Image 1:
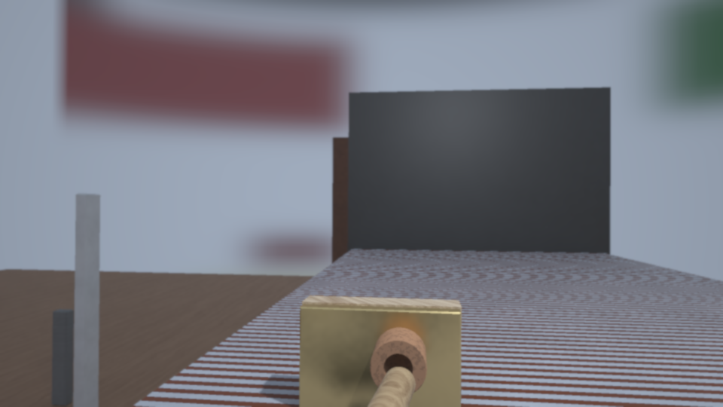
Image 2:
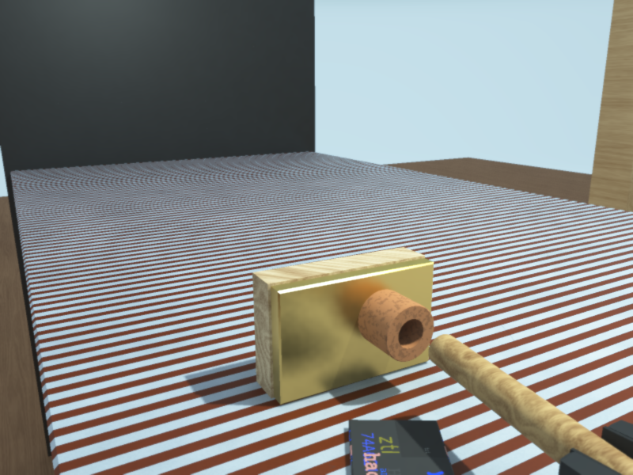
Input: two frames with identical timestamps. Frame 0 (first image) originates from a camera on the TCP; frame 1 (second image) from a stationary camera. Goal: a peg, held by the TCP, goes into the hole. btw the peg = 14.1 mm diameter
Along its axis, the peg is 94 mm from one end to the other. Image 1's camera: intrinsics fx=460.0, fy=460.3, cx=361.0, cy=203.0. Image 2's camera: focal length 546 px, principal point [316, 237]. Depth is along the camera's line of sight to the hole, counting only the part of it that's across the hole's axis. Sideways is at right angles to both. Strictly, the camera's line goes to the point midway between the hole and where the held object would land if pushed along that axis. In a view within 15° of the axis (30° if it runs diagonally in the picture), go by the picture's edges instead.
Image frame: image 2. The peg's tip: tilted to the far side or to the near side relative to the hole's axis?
far side
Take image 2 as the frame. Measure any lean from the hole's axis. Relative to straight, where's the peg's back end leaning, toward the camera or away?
It's leaning toward the camera.
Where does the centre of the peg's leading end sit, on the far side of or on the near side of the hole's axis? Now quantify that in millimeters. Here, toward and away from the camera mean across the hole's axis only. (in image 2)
far side, 1.0 mm
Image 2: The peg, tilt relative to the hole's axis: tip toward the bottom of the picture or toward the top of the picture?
up
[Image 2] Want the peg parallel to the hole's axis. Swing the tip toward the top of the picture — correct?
no
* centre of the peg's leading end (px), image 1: [399, 382]
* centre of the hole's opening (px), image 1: [398, 368]
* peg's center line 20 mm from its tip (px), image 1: [391, 401]
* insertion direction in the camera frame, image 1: [0.12, 0.01, 0.99]
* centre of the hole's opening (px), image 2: [410, 333]
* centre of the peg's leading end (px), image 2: [442, 349]
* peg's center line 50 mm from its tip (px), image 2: [524, 410]
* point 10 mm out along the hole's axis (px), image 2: [425, 342]
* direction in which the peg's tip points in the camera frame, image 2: [-0.36, -0.24, 0.90]
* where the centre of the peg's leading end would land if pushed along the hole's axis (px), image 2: [413, 332]
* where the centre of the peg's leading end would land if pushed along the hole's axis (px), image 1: [401, 367]
